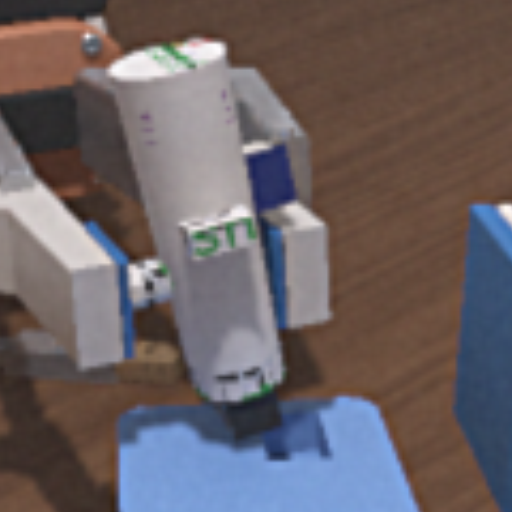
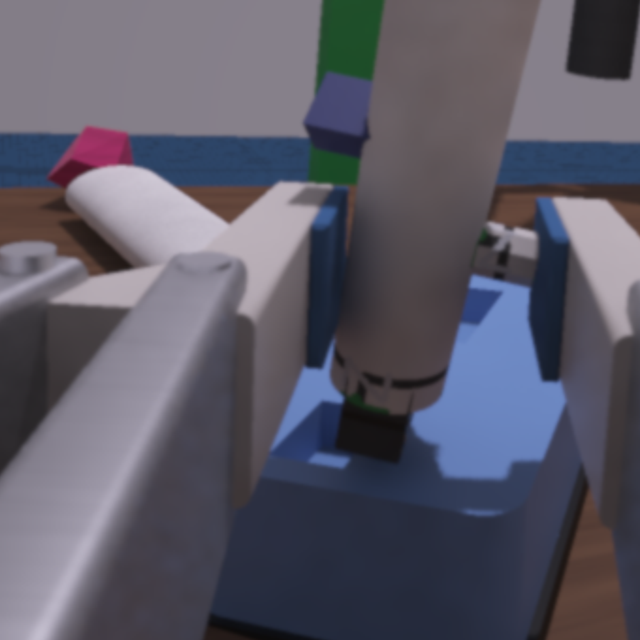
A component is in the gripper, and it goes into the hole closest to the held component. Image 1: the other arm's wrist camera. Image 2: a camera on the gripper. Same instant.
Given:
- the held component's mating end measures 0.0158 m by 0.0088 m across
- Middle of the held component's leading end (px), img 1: [247, 417]
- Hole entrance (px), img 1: [293, 435]
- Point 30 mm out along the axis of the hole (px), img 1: [291, 270]
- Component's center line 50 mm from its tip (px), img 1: [186, 145]
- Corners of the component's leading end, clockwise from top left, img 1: [214, 407], [258, 394], [282, 426], [235, 441]
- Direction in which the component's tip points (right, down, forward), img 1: [0.21, 0.95, 0.23]
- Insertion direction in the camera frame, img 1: [0.03, 0.97, 0.23]
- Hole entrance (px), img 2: [331, 431]
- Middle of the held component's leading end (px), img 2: [377, 428]
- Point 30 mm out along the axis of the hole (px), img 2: [331, 227]
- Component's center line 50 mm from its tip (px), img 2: [447, 76]
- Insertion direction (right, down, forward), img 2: [-0.02, 0.99, 0.16]
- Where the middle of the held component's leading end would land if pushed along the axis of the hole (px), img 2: [377, 447]
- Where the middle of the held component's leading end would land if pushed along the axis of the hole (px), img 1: [247, 431]
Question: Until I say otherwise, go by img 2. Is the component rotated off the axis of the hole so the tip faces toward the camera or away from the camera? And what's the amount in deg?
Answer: Away, 4 deg
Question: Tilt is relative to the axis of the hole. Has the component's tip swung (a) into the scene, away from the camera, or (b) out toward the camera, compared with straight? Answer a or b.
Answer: a
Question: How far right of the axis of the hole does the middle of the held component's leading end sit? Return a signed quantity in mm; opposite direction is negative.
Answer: 6
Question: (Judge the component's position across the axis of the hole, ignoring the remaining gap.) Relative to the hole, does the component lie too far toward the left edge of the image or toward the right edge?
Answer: It lies too far toward the right edge.
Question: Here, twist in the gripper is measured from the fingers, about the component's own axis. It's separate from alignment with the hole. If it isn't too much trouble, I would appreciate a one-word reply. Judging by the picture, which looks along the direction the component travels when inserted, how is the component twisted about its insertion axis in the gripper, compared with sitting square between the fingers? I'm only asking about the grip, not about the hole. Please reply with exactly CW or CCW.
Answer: CW
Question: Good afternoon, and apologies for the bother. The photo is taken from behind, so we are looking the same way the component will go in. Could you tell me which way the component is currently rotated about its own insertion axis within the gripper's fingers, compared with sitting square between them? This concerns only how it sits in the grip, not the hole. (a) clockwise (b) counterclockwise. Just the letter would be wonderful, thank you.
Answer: a
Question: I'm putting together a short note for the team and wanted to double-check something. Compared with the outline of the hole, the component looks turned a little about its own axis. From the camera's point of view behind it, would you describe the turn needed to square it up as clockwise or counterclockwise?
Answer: Clockwise
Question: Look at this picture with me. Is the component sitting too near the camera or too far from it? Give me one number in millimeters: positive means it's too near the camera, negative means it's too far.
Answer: +5 mm
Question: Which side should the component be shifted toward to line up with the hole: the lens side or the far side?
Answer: the far side
